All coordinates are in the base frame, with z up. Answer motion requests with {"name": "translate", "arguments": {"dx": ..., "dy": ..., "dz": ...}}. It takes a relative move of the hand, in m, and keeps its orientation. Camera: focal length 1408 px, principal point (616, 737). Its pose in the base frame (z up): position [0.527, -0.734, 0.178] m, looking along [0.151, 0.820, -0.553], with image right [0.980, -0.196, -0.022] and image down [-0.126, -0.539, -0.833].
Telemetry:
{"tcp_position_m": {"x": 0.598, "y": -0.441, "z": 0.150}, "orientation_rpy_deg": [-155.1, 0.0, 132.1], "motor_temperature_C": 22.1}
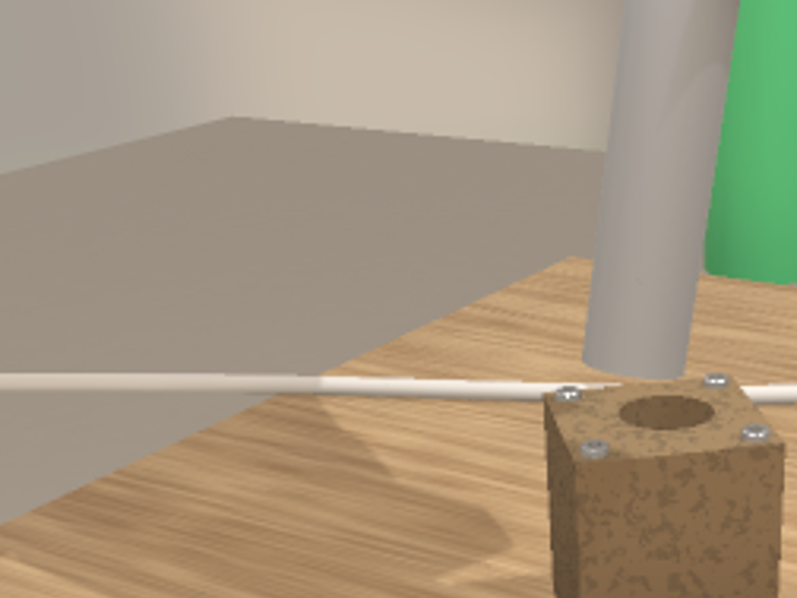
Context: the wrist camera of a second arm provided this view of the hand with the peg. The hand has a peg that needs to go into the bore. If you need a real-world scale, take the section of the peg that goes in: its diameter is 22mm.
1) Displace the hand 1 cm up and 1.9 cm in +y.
{"name": "translate", "arguments": {"dx": 0.000, "dy": 0.019, "dz": 0.010}}
